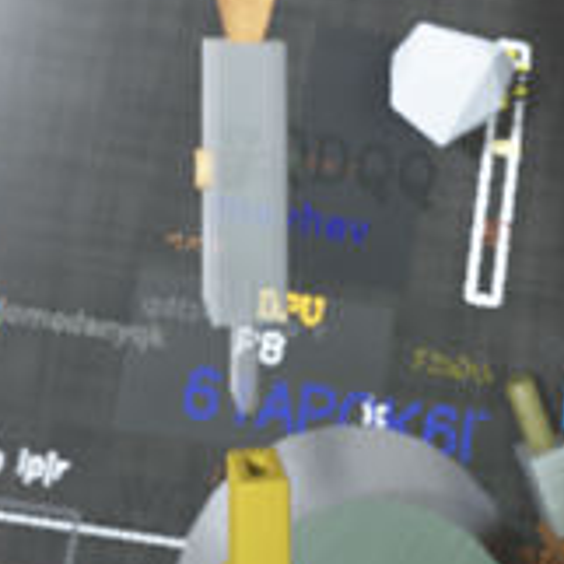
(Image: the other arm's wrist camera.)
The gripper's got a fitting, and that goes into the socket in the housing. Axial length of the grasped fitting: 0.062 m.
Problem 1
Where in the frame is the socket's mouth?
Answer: (257, 465)

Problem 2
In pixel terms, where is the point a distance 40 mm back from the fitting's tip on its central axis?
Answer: (244, 21)

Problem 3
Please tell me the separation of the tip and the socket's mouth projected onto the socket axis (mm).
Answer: 6 mm

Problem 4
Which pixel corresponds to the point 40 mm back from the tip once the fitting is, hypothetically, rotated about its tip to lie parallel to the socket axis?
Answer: (242, 21)

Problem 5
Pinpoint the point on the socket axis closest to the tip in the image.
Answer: (257, 408)

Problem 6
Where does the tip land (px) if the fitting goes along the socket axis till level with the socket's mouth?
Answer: (245, 464)

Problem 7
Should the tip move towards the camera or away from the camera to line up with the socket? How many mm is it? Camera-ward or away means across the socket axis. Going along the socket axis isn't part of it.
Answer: 0 mm

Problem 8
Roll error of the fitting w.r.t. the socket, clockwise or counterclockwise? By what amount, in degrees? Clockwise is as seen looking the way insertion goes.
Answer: Can't tell exactly from this view: probably between 18 degrees clockwise and 20 degrees counterclockwise. A closer look or another angle would help.

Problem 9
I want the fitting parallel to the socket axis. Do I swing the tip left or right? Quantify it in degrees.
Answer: 0 degrees
